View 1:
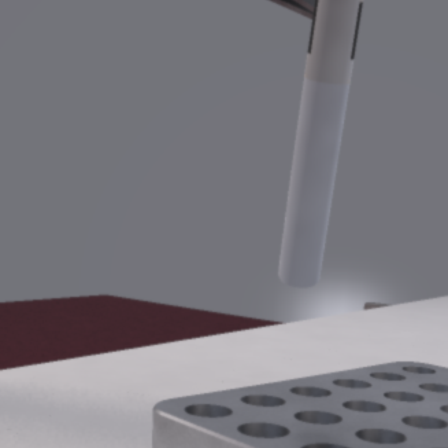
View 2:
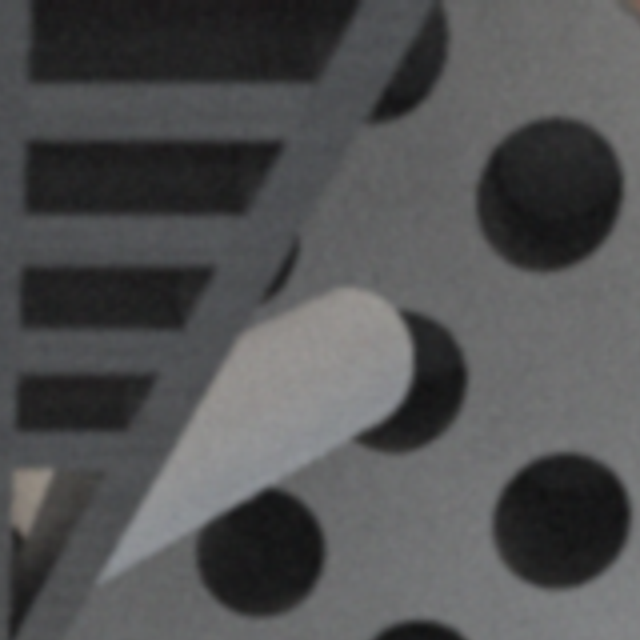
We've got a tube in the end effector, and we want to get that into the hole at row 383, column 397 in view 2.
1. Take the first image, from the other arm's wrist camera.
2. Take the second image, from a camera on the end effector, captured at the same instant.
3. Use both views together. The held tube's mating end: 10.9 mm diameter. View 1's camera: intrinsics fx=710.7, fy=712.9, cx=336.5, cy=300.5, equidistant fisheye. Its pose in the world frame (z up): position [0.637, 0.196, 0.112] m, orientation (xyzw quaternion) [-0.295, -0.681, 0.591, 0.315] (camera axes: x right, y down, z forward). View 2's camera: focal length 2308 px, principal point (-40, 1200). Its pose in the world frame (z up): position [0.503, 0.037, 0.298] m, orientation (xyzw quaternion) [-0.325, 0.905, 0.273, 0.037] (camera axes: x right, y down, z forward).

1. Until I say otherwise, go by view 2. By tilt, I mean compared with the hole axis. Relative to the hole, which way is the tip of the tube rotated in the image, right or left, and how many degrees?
Right, 20 degrees
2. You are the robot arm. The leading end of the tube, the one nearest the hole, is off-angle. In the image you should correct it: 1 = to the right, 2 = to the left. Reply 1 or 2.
2
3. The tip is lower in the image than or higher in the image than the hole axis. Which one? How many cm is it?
0.80 cm higher
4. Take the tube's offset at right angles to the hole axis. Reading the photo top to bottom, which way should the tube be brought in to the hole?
Toward the bottom
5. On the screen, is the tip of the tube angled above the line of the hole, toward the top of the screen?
Yes
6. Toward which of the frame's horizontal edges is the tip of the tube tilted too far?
Toward the top edge
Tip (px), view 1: (298, 279)
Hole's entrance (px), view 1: (318, 417)
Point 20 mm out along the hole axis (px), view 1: (324, 344)
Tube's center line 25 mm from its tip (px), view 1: (311, 188)
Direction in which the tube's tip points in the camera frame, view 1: [-0.15, 0.89, 0.43]
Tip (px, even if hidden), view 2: (356, 356)
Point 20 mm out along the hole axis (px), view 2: (378, 420)
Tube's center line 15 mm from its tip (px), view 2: (271, 400)
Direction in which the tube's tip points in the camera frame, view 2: [0.55, -0.48, 0.68]
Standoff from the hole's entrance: 3.67 cm
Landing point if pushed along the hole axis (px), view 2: (394, 294)
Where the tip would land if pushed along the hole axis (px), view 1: (288, 415)
